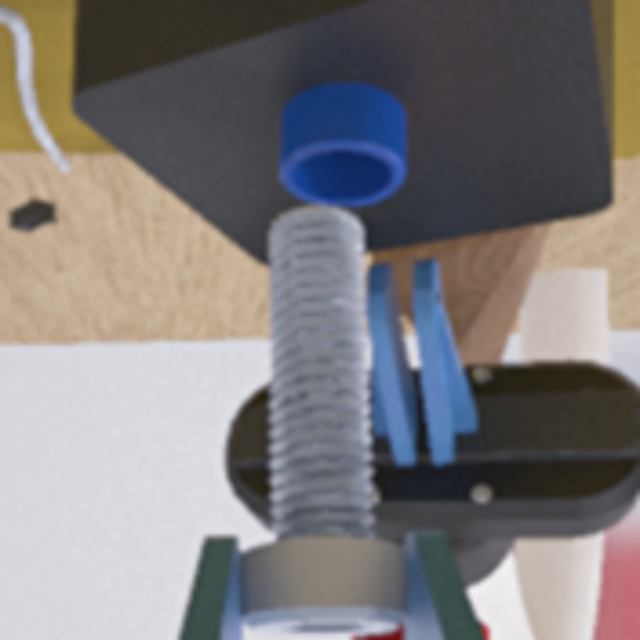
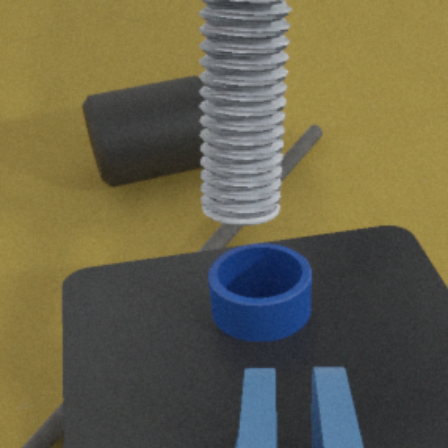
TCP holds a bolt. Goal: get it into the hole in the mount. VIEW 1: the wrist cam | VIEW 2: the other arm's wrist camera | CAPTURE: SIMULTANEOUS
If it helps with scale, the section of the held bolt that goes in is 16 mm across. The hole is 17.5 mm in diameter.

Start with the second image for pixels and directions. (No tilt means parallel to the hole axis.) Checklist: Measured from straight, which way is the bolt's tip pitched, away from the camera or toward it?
The tip is pitched 8.6° toward the camera.
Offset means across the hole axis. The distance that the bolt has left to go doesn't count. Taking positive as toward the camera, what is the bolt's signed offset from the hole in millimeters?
-4.8 mm
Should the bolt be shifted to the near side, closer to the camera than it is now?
Yes
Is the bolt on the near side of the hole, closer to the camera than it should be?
No
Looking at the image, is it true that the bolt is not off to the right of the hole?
Yes
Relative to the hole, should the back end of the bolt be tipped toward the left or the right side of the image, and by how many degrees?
Toward the left side, 4.5 degrees
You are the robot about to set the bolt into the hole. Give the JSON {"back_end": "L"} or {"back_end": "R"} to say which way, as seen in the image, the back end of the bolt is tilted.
{"back_end": "R"}
